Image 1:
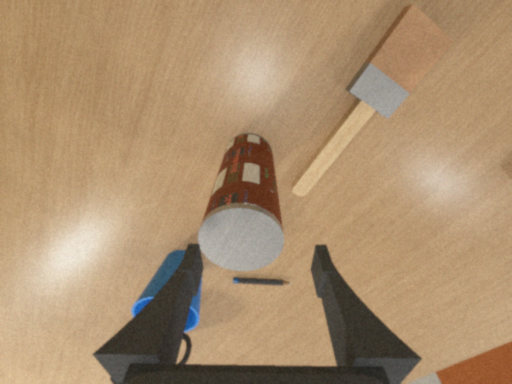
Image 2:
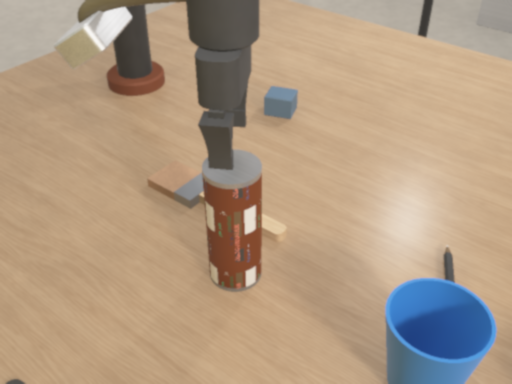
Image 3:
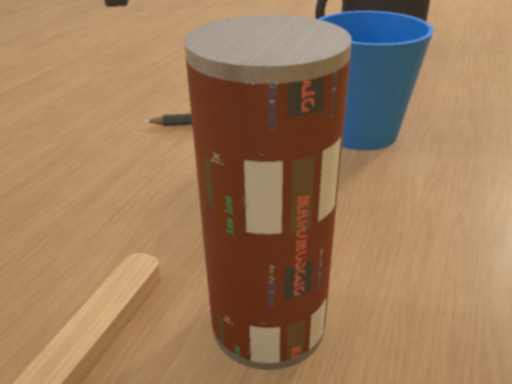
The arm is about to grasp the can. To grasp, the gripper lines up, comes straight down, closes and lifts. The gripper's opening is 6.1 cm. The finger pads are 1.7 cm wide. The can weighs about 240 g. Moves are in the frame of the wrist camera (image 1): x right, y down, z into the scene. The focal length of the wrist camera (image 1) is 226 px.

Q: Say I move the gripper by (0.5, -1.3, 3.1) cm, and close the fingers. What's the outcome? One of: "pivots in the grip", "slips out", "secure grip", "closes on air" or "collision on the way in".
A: collision on the way in

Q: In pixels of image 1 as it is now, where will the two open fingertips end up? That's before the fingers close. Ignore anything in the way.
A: (220, 224) and (309, 224)
